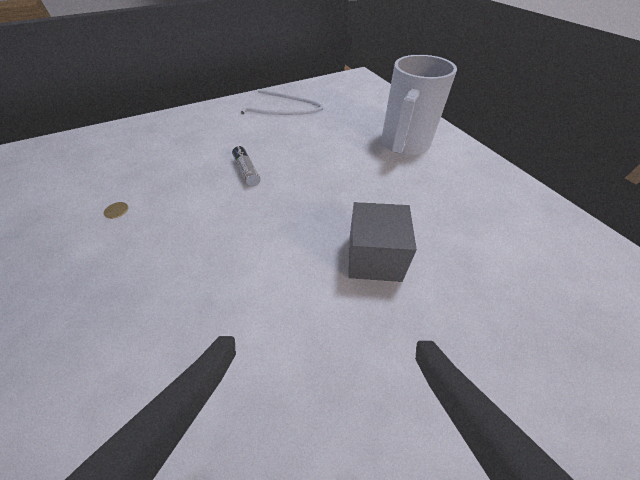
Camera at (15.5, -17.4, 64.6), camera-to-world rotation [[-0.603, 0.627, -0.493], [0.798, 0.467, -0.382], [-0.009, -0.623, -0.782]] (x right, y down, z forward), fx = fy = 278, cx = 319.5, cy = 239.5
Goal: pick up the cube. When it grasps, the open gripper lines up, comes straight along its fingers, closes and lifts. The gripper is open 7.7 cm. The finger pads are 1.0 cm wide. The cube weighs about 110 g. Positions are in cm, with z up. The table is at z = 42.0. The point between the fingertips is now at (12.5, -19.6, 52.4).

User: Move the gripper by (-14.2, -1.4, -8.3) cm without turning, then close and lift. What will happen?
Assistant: A finger hits the cube on the way in.

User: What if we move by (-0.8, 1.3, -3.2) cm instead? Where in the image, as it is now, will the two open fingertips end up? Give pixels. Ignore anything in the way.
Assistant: (279, 370) and (429, 374)

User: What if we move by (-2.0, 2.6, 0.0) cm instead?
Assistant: (311, 346) and (493, 351)
